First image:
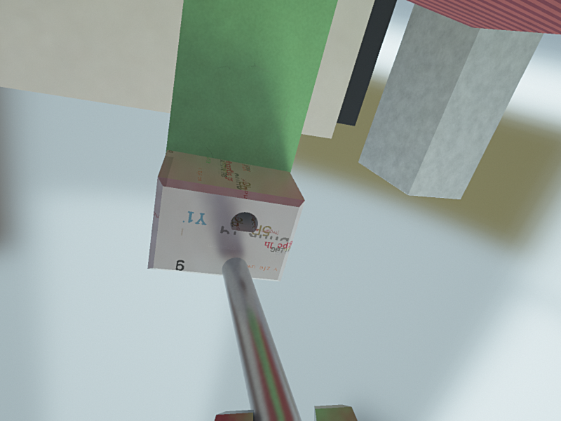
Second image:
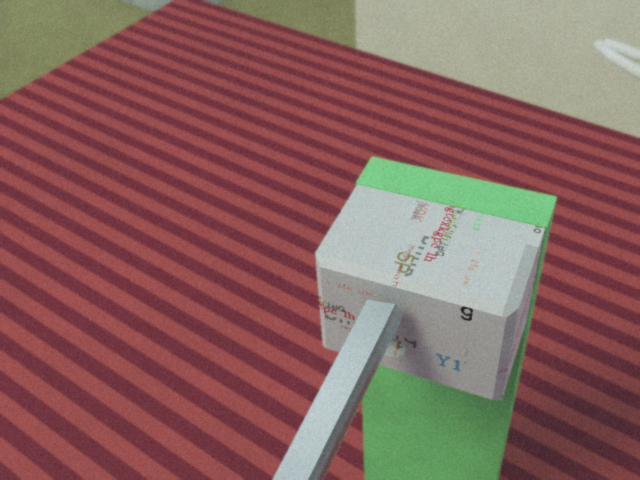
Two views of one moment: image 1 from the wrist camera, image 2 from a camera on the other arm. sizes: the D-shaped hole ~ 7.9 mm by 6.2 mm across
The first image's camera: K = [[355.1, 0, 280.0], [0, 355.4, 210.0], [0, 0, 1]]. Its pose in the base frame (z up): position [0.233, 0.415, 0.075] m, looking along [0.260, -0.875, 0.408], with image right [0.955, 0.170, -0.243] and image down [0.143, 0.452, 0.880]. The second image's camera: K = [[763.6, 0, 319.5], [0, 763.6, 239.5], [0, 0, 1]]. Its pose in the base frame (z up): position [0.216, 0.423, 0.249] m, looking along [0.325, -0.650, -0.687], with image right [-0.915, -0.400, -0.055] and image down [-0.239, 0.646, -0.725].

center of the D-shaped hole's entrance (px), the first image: [244, 224]
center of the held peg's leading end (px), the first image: [234, 268]
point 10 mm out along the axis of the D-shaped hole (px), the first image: [247, 243]
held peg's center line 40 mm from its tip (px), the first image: [263, 370]
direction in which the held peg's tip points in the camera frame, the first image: [-0.25, -0.34, 0.91]
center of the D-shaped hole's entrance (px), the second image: [387, 344]
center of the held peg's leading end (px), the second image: [384, 308]
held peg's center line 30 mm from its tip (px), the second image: [317, 441]
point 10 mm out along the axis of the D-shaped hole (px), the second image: [370, 381]
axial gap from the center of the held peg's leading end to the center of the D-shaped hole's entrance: 2.3 mm
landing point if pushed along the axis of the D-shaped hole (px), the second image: [388, 300]
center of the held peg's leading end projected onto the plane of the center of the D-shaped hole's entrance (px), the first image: [234, 264]
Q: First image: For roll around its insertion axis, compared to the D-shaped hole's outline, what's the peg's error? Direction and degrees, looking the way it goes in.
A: Counterclockwise 16°
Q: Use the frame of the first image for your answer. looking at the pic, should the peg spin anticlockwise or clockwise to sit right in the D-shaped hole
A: clockwise
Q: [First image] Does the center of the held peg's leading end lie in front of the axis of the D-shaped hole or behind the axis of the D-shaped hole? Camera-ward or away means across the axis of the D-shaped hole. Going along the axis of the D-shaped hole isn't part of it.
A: behind
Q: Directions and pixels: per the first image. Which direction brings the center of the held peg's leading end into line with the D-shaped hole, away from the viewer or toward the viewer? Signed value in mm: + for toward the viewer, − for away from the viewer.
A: 13.2
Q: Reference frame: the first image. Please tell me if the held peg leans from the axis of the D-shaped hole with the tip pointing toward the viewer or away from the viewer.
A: away
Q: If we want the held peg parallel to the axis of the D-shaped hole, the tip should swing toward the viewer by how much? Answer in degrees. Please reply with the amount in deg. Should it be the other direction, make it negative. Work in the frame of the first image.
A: 7
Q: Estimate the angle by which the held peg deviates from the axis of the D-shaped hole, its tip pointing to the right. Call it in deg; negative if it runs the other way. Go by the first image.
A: -5
